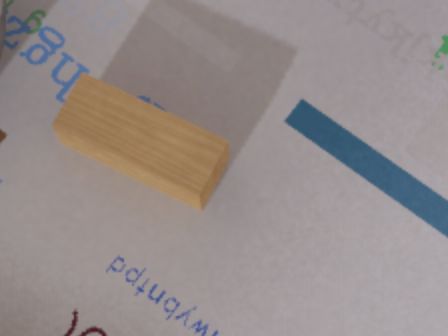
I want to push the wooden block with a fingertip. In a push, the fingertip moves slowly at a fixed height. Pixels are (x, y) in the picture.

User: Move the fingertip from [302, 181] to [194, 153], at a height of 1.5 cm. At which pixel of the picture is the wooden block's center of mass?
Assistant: [142, 142]

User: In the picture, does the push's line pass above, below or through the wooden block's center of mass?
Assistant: Through it

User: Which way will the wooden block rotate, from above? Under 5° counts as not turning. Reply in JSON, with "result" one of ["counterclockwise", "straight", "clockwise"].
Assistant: {"result": "straight"}
